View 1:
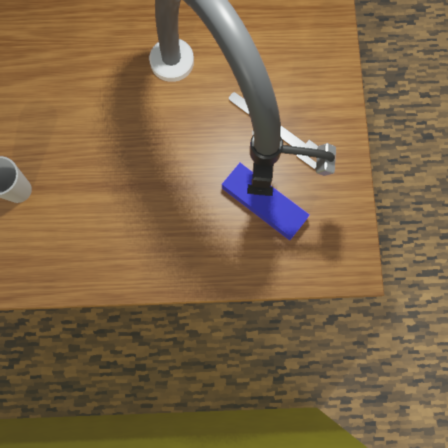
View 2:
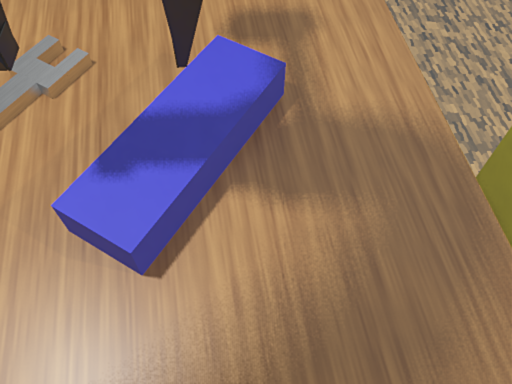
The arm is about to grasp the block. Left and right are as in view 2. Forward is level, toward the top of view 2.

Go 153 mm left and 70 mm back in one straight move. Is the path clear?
Yes
